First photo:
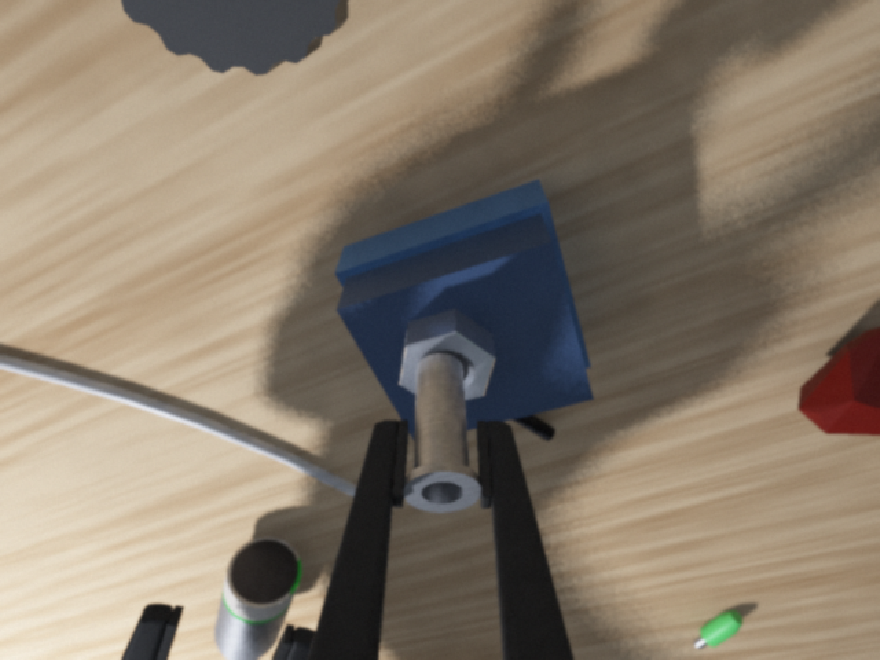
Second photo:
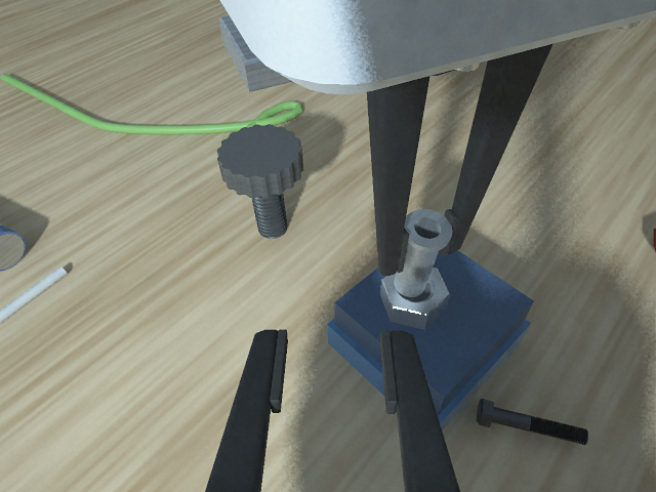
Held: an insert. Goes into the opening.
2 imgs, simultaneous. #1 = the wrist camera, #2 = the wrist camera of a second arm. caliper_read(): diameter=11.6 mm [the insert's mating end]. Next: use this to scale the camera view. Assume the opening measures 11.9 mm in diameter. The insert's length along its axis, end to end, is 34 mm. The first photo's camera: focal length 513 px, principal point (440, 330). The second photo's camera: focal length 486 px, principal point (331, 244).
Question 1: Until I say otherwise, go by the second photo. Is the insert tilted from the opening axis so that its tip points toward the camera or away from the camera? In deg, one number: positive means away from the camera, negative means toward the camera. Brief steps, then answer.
Tip at (409, 283)
30 mm back along its center line: (425, 234)
If it were straight, that would be at (418, 228)
The difference has a component of 4.4 px toward the camera
At about 2.27 px/mm, that's 4.4 / 2.27 = 1.9 mm
Its rear end leans asin(1.9 / 30) = 4° that way, so its tip points away from the camera
=> 4
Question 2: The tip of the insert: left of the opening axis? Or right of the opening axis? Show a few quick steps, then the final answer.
Tip at (409, 283), opening at (415, 286)
Gap along the axis ≈ 0.8 mm
Pushed straight in, it lands at (409, 284)
Its miss has a component of 6.3 px left
Scale that way ≈ 2.73 px/mm
Offset = 6.3 / 2.73 = 2.3 mm
=> Left
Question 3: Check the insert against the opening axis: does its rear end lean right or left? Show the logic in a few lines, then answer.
Tip at (409, 283)
30 mm back along its center line: (425, 234)
If it were straight, that would be at (418, 228)
The difference has a component of 7.9 px right
At about 3.15 px/mm, that's 7.9 / 3.15 = 2.5 mm
Its rear end leans asin(2.5 / 30) = 5° that way, so its tip points left
=> Right
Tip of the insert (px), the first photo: (439, 369)
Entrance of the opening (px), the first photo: (446, 372)
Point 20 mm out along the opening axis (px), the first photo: (446, 433)
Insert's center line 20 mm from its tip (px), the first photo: (441, 436)
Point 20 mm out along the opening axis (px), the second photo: (421, 251)
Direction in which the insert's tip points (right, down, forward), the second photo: [-0.04, 0.59, 0.81]
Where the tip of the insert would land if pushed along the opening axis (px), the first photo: (439, 367)
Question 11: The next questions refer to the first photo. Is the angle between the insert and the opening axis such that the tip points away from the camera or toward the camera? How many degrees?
6° toward
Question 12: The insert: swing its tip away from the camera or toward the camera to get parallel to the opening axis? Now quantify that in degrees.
6° away
